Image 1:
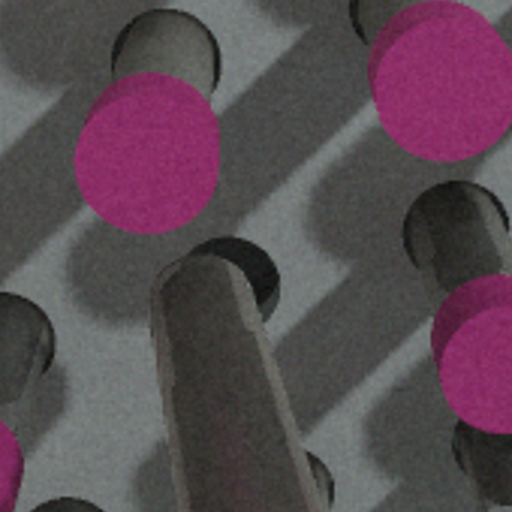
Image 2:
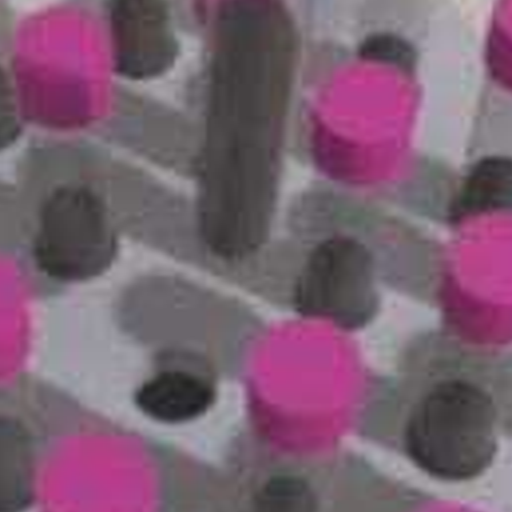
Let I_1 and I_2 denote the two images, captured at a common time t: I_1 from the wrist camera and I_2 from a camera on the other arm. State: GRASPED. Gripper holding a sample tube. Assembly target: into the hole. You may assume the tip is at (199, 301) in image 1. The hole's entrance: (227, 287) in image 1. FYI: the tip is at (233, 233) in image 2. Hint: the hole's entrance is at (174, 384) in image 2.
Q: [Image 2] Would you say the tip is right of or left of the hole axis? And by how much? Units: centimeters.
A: right, 0.69 cm
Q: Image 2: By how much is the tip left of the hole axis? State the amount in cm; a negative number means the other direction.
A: -0.69
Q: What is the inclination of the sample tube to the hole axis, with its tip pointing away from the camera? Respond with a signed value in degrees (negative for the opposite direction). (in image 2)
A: 6
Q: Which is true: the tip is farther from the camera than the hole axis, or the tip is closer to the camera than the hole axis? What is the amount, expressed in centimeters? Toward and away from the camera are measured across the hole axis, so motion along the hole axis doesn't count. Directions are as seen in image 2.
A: farther, 0.51 cm
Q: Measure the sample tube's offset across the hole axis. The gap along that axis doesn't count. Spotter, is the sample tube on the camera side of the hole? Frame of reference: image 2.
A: No
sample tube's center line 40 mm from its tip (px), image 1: (242, 479)
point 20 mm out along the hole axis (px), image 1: (226, 350)
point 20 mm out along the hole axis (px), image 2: (175, 302)
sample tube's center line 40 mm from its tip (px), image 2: (256, 37)
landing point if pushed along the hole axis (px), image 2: (226, 354)
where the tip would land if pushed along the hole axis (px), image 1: (205, 218)
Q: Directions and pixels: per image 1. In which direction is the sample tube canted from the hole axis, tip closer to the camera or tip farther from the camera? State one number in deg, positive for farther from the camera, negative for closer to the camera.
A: 0
